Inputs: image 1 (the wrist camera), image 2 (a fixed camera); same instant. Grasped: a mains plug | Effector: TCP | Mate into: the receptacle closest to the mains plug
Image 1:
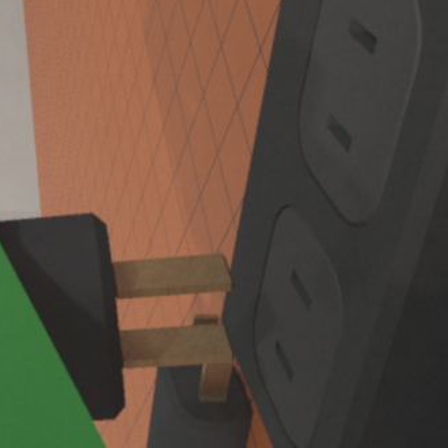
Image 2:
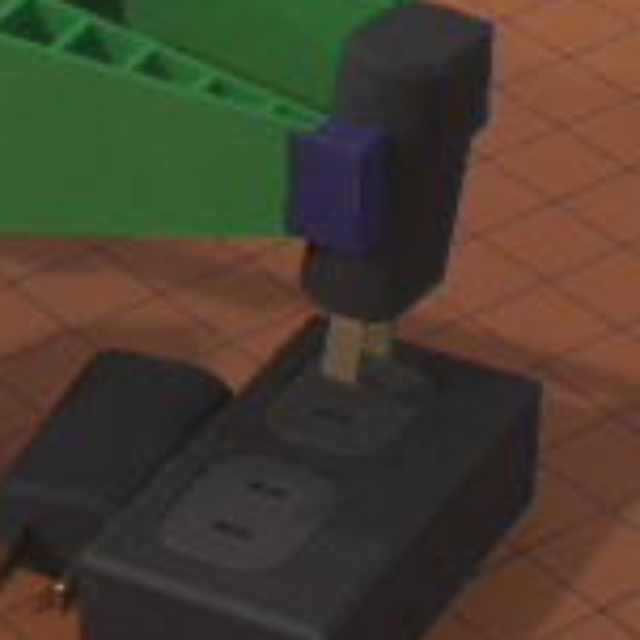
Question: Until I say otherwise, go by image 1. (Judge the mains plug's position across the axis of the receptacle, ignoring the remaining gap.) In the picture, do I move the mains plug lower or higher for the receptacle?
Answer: Move it lower in the picture.
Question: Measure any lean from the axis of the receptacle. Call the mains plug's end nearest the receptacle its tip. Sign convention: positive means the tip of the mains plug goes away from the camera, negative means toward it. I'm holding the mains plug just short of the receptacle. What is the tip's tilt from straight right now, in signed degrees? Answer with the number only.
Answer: -9
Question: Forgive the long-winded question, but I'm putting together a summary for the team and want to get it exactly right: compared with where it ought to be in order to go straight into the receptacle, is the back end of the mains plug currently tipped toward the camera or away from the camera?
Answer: Away
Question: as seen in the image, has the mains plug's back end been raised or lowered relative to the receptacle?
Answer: it's been lowered.
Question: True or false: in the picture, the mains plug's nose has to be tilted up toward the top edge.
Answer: False
